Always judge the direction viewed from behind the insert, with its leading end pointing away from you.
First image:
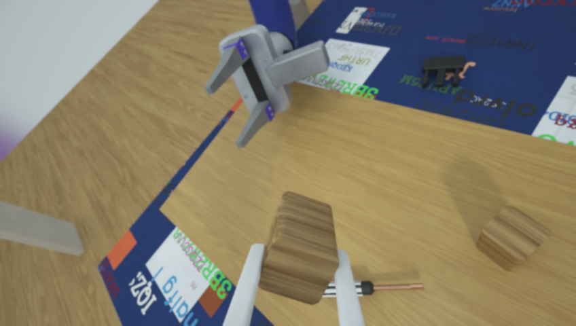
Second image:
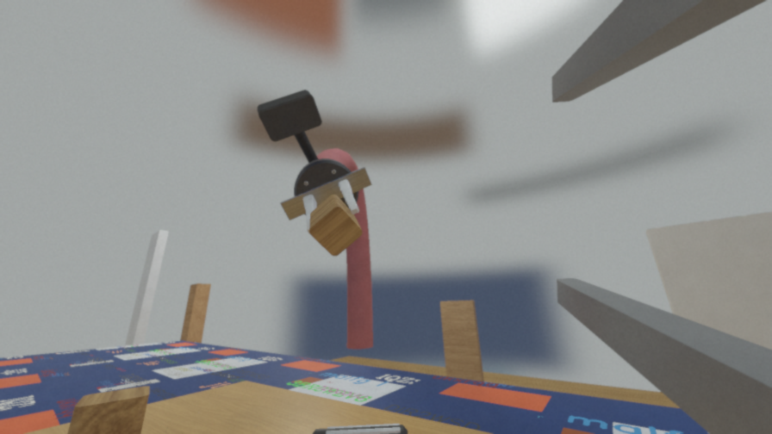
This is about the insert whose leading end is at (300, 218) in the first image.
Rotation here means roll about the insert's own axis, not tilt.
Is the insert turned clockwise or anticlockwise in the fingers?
clockwise
